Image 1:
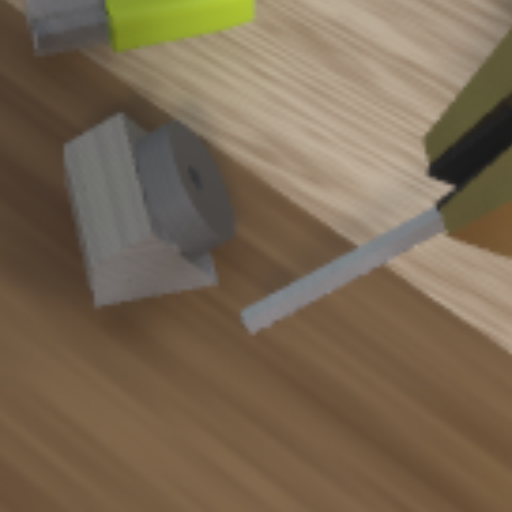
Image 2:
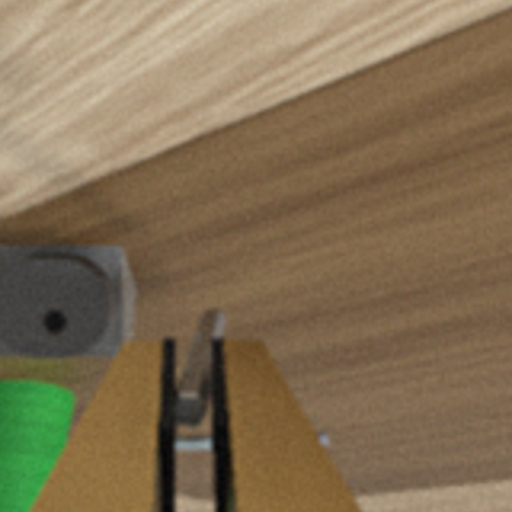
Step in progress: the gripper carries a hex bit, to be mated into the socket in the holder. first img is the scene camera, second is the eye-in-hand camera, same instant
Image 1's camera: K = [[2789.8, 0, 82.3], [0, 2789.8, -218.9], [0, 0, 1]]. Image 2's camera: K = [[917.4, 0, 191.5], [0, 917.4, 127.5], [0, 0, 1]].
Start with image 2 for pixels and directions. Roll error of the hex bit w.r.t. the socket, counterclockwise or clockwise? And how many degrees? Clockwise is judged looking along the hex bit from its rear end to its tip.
Unclear from this view: somewhere between 11° clockwise and 21° counterclockwise. A closer look or another angle would help.
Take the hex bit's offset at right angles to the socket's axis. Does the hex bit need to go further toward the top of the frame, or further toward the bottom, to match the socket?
Further toward the bottom
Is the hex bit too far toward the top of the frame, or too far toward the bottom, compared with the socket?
Too far toward the top
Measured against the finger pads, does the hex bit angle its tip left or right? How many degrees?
Right, 5°
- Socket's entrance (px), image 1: (195, 177)
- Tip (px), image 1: (246, 322)
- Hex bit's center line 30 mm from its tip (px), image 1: (391, 244)
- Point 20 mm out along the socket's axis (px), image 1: (286, 126)
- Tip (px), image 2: (213, 318)
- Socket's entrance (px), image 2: (54, 322)
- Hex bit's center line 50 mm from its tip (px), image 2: (194, 389)
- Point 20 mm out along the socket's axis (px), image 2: (29, 345)
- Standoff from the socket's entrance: 1.7 mm
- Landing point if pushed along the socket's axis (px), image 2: (214, 316)
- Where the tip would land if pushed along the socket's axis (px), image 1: (239, 327)
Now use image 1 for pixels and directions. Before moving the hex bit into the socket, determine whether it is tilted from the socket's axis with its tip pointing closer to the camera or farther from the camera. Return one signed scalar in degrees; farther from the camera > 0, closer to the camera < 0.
0
